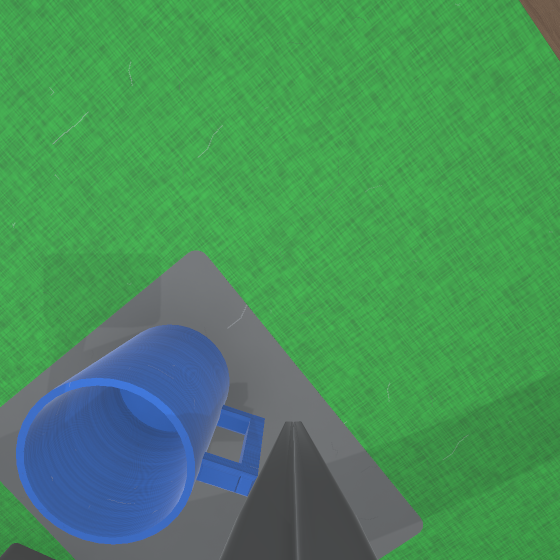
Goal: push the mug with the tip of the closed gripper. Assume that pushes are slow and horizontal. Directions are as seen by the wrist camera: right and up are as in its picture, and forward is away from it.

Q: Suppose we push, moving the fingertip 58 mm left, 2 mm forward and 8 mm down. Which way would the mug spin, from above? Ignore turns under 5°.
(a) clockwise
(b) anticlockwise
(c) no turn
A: c
